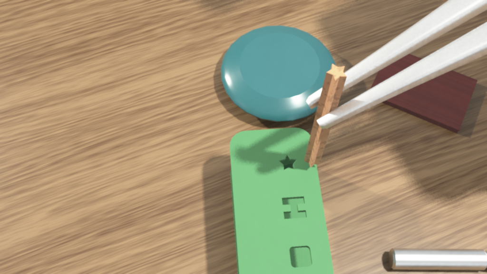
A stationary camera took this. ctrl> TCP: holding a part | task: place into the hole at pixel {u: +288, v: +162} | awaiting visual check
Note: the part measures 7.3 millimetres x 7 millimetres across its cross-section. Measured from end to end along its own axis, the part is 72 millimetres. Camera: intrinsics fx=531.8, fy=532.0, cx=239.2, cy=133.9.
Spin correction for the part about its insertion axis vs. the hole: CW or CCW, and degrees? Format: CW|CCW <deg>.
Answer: CW 17

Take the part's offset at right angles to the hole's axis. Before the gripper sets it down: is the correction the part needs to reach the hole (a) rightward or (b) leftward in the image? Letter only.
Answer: b
